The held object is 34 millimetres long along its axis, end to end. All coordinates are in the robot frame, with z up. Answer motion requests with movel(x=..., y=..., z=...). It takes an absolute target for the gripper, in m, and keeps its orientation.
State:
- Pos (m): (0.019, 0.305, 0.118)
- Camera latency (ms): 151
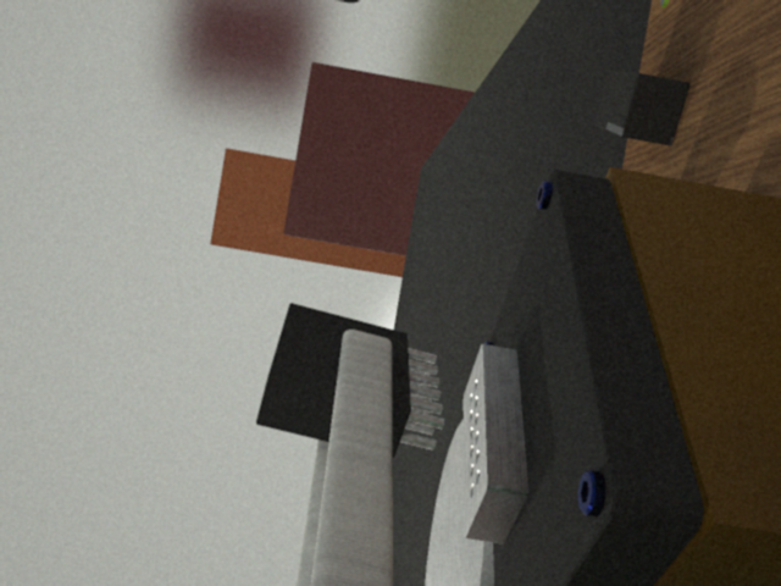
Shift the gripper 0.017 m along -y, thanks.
movel(x=0.019, y=0.288, z=0.118)
